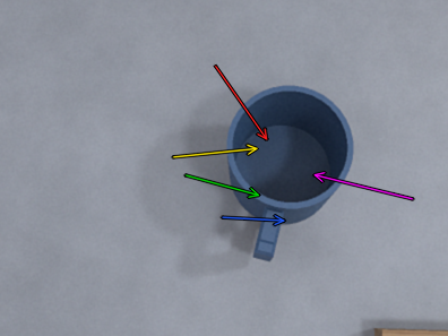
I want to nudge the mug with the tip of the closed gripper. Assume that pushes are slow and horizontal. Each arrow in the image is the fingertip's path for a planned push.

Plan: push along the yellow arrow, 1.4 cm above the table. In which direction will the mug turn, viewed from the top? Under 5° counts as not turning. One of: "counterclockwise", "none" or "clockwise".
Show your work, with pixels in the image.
The push goes from (173, 157) to (256, 148).
In the image, it goes mostly right.
The center of mass is at (282, 170). Projected to the push's height, it's at (280, 176).
The push's line passes above the center of mass.
Pushing right, above the center of mass, turns it clockwise.
Answer: clockwise
